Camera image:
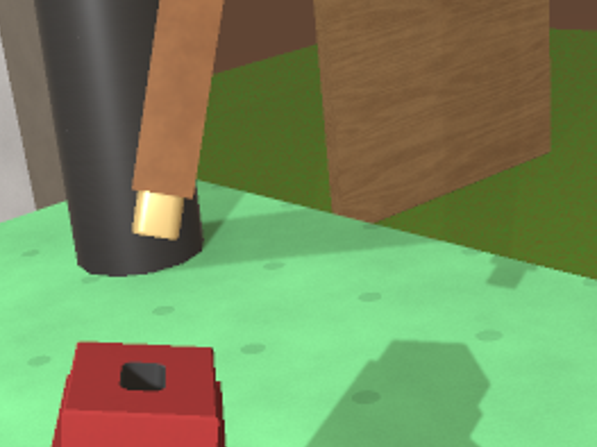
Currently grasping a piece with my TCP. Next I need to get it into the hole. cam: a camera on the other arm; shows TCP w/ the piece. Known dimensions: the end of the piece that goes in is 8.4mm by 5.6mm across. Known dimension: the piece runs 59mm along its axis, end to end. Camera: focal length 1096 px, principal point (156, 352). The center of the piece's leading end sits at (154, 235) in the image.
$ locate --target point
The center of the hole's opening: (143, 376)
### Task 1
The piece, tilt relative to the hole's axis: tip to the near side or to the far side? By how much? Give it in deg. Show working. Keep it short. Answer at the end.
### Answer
If it were straight, the piece would be seen about 72° from end-on
It's seen about 88° from end-on
Its rear end leans 88 - 72 = 16° to the far side, so its tip points to the near side
=> 16 degrees to the near side
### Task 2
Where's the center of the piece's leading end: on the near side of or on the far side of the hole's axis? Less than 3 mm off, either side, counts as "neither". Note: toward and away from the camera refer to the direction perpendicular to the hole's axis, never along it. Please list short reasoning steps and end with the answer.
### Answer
Tip at (154, 235), hole at (143, 376)
Gap along the axis ≈ 20.9 mm
Pushed straight in, it lands at (147, 388)
Its miss has a component of 12.0 px to the near side
Scale that way ≈ 3.26 px/mm
Offset = 12.0 / 3.26 = 3.7 mm
=> Near side
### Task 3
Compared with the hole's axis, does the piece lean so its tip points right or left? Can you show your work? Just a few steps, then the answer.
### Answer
Tip at (154, 235)
20 mm back along its center line: (179, 69)
If it were straight, that would be at (161, 69)
The difference has a component of 18.2 px right
At about 8.51 px/mm, that's 18.2 / 8.51 = 2.1 mm
Its rear end leans asin(2.1 / 20) = 6° that way, so its tip points left
=> Left
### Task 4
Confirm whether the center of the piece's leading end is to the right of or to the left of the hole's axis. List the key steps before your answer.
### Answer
Tip at (154, 235), hole at (143, 376)
Gap along the axis ≈ 20.9 mm
Pushed straight in, it lands at (147, 388)
Its miss has a component of 5.3 px right
Scale that way ≈ 7.59 px/mm
Offset = 5.3 / 7.59 = 0.7 mm
=> Right
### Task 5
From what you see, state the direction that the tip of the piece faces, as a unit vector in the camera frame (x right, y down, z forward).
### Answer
[-0.15, 0.98, 0.14]
